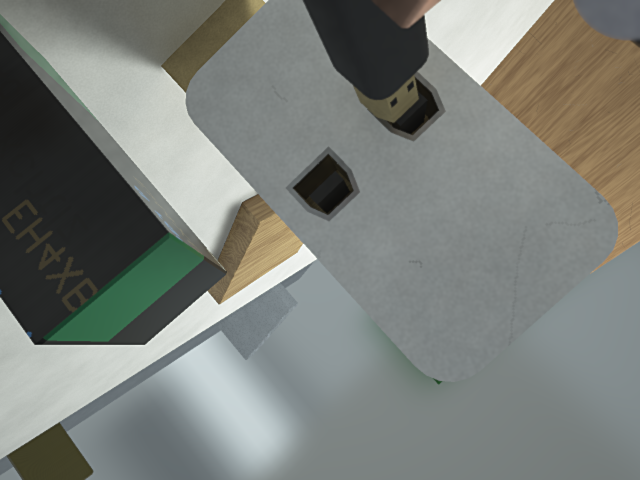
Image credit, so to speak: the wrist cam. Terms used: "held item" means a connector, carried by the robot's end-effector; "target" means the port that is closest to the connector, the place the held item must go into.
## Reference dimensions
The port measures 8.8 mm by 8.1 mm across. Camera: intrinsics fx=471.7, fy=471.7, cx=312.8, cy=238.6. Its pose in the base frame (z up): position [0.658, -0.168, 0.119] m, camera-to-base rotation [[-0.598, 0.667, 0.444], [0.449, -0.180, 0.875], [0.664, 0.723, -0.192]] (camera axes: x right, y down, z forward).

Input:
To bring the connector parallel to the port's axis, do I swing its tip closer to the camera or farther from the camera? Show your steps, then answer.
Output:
If it were straight, the connector would be seen about 22° from end-on
It's seen about 30° from end-on
Its back end leans 30 - 22 = 8° farther from the camera, so its tip points closer to the camera
So: farther

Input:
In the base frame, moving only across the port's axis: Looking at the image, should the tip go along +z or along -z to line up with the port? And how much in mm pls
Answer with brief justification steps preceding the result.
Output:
Move right ≈ 3.0 mm, along [-0.67, 0.28, 0.69]
Move farther from the camera ≈ -0.8 mm, along [-0.63, 0.27, -0.73]
z: 3.0 × 0.69 + -0.8 × -0.73 = 2.7 mm
So: 2.7 mm +z

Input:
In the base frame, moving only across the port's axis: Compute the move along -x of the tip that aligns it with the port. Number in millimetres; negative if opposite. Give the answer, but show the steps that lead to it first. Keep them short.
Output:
Move right ≈ 3.0 mm, along [-0.67, 0.28, 0.69]
Move farther from the camera ≈ -0.8 mm, along [-0.63, 0.27, -0.73]
x: 3.0 × -0.67 + -0.8 × -0.63 = -1.5 mm
So: 1.5

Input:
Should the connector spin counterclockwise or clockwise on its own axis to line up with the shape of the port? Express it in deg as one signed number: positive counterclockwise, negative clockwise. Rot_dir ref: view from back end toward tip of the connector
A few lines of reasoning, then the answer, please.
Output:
Across its tip, its midline runs from (374, 115) to (409, 82)
Matched to the port, that would run from (374, 115) to (409, 82)
So it's rolled about 0°
So: 0

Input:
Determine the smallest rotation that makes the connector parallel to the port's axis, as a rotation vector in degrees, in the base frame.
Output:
[-10, 4, 0]

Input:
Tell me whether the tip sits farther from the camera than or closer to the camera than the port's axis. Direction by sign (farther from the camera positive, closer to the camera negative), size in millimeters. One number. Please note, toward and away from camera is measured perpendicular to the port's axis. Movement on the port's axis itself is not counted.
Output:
0.8

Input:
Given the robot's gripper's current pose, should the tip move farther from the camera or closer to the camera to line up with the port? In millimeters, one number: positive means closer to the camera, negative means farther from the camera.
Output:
0.8

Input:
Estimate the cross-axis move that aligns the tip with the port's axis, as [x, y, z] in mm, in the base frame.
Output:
[-1.5, 0.6, 2.7]

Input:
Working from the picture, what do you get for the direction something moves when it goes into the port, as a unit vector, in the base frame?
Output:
[0.39, 0.92, 0.00]

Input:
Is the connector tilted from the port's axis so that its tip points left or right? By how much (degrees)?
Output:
7° right

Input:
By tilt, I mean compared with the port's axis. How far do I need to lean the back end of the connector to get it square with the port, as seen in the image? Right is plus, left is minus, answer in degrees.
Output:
7°
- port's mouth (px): (409, 107)
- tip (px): (391, 98)
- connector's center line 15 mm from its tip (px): (375, 45)
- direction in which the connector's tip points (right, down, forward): [0.30, 0.22, 0.93]
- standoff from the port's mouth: 2.0 mm
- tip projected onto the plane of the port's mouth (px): (391, 103)
